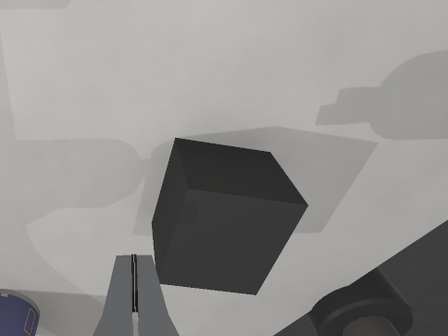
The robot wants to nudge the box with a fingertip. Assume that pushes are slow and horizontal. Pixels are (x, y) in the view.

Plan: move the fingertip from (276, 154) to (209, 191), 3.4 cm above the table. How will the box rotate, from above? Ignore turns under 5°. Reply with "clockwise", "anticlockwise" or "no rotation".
anticlockwise

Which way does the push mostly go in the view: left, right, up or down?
left
